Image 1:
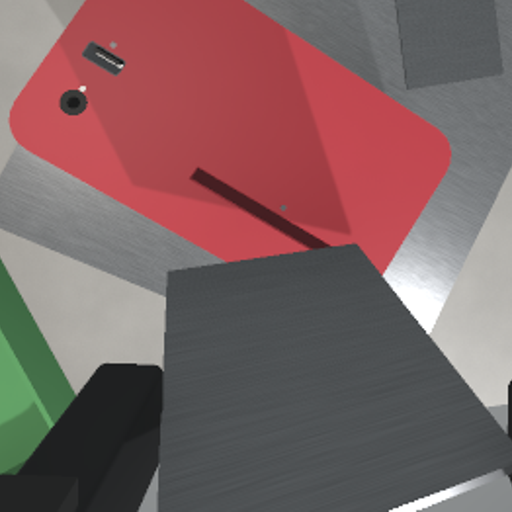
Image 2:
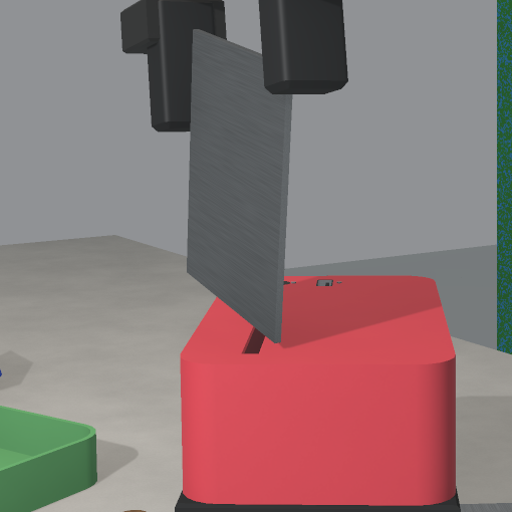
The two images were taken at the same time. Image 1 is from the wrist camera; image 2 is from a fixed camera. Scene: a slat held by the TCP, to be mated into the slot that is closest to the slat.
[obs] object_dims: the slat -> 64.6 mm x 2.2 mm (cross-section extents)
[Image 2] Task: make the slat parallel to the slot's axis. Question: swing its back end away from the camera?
Yes
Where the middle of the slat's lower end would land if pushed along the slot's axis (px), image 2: (231, 331)
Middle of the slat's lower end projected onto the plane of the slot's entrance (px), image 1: (268, 247)
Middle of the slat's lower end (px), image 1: (268, 258)
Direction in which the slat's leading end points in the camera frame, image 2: [-0.05, 0.97, 0.26]
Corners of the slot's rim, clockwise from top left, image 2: (263, 307), (275, 307), (258, 353), (243, 353)
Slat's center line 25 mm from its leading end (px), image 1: (285, 304)
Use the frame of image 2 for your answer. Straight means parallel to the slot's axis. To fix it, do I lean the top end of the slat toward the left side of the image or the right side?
Left side
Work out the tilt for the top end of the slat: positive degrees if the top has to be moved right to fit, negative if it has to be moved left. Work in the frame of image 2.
-3°
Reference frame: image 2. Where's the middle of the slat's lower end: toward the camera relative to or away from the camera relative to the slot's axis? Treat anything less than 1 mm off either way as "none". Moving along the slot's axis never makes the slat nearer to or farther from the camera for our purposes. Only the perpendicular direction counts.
Toward
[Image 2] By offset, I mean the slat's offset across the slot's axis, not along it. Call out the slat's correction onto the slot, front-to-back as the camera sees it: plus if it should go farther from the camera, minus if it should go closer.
+2.3 mm
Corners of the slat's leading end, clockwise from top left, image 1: (169, 270), (354, 243), (354, 248), (169, 277)
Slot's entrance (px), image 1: (274, 220)
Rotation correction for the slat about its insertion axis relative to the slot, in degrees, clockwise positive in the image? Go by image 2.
+32
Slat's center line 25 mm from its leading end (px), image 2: (233, 230)
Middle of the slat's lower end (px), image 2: (230, 305)
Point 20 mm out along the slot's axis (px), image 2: (259, 267)
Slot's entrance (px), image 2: (260, 328)
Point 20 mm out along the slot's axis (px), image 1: (276, 247)
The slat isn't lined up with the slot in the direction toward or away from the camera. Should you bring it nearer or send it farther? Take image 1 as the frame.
Nearer
